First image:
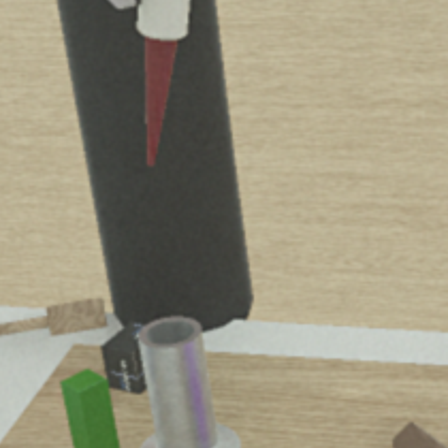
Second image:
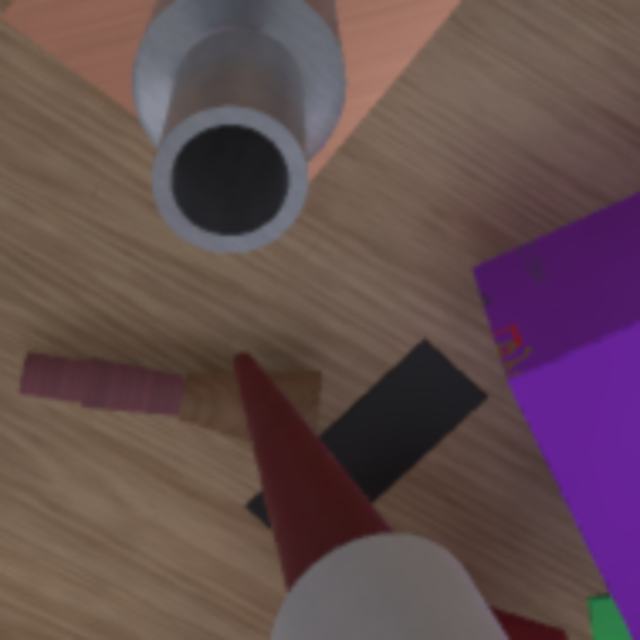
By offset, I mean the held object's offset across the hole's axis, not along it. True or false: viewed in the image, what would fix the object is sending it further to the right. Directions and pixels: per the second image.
False
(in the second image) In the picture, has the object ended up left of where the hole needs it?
No
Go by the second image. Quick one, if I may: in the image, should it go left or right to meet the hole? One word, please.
left
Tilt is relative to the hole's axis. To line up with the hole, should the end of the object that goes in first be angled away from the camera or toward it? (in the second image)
toward
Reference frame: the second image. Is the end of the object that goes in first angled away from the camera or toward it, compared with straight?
away
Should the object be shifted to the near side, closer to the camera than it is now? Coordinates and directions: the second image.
No
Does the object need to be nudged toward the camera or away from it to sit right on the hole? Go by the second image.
Away from it
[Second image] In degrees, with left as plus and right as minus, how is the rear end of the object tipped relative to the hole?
-13°
